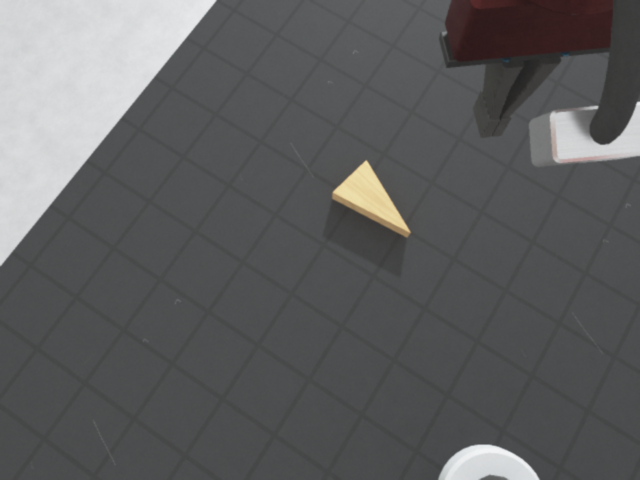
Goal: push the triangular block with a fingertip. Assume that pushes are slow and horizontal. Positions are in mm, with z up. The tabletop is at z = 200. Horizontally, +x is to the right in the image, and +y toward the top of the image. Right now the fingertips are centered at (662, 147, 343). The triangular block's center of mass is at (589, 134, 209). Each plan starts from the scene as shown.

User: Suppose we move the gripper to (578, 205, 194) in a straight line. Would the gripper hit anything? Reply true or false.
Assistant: true

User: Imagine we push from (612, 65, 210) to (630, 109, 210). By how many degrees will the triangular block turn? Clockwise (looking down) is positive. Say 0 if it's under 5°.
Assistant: -28

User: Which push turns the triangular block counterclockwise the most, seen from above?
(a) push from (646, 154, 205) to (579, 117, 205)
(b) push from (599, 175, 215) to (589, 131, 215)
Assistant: (b)

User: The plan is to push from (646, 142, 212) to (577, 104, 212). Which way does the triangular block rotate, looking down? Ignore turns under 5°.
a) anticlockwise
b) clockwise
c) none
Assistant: b

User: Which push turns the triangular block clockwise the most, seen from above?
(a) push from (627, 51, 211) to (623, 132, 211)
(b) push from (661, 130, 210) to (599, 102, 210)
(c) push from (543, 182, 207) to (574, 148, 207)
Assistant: (b)

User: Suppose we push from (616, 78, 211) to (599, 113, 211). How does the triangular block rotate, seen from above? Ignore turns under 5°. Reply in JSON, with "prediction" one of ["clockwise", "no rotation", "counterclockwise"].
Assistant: {"prediction": "counterclockwise"}

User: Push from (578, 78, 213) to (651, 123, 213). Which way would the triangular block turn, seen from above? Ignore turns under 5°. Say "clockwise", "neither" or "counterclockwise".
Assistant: counterclockwise

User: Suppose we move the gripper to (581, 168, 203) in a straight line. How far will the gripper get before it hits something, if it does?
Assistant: About 145 mm
